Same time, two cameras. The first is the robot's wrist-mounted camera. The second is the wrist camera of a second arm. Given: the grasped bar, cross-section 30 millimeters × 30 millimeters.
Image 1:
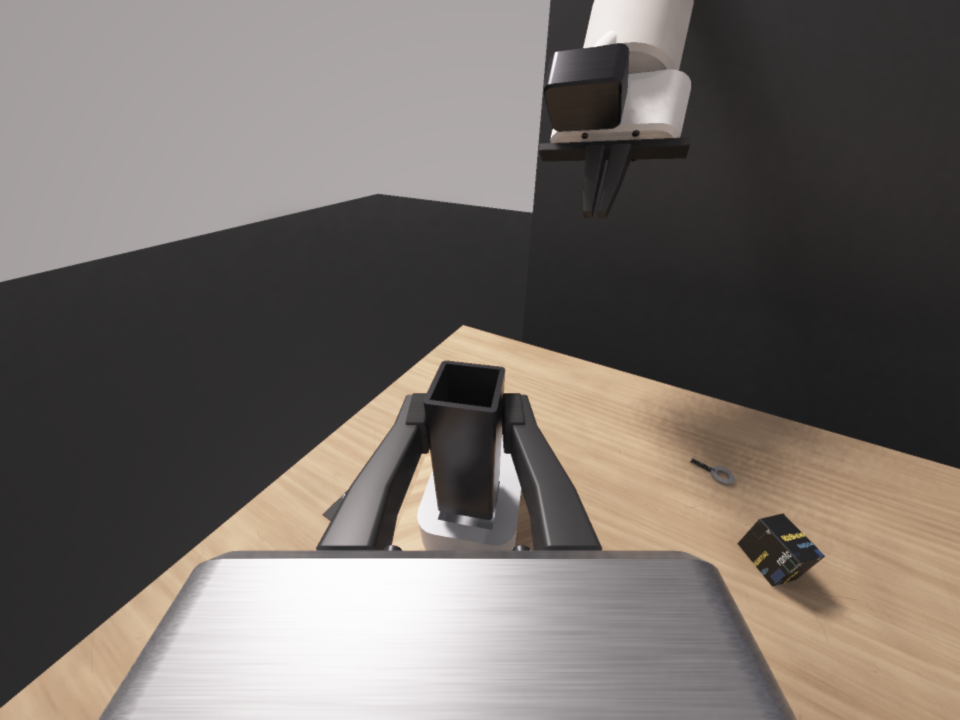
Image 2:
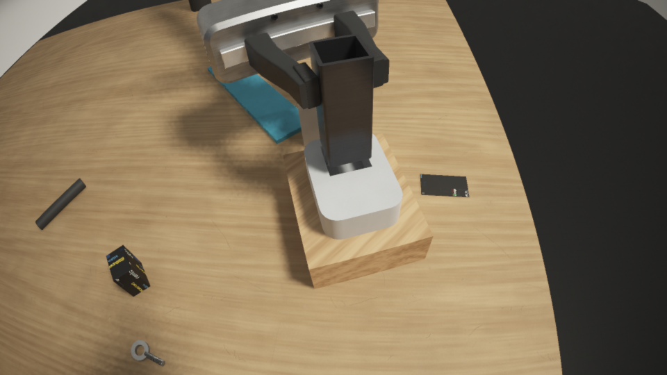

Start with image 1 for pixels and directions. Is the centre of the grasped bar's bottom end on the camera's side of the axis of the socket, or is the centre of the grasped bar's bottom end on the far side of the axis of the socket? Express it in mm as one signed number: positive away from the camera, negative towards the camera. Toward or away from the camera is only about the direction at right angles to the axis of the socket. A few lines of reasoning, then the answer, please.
Image 1: leading end at (469, 490), socket at (470, 499)
Image 2: leading end at (345, 147), socket at (345, 156)
Let g be the gap along the axis, d the offset away from image 1's camera, and s the offset to the right in image 1
s ≈ 0.0 mm
In image 1 it looks 4.5 mm out along the axis: 0.53 g + 0.85 d = 4.5
In image 2 it looks 5.8 mm out along the axis: 0.69 g - 0.64 d - 0.33 s = 5.8
Solving: g = 8.4 mm, d = 0.0 mm
Answer: 0.0
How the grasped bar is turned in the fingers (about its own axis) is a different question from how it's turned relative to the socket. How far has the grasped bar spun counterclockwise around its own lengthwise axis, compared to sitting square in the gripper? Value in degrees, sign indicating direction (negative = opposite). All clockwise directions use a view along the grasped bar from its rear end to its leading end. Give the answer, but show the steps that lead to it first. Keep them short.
Across its leading end, its midline runs from (444, 486) to (496, 495)
Square in the fingers, that would run from (443, 490) to (496, 490)
So it's rolled about 11° clockwise
Answer: -11
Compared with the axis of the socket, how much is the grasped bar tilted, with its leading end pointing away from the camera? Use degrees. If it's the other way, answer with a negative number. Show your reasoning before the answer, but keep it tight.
Leading end at (469, 490)
50 mm back along its center line: (468, 428)
If it were straight, that would be at (468, 428)
The difference has a component of 0.0 px away from the camera
At about 1.58 px/mm, that's 0.0 / 1.58 = 0.0 mm
Its rear end leans asin(0.0 / 50) = 0° that way
Answer: 0
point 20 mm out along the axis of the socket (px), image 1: (469, 478)
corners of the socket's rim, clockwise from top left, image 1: (451, 473), (500, 481), (492, 529), (437, 519)
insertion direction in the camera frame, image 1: [0.00, 0.81, 0.58]
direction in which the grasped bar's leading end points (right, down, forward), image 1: [0.00, 0.81, 0.58]
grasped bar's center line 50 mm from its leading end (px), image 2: (342, 88)
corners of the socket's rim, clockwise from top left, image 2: (320, 146), (359, 137), (372, 166), (329, 176)
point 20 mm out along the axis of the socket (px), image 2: (344, 135)
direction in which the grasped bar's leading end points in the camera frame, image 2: [0.06, 0.62, 0.78]
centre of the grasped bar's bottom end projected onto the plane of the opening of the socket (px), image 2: (345, 156)
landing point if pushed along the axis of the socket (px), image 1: (470, 499)
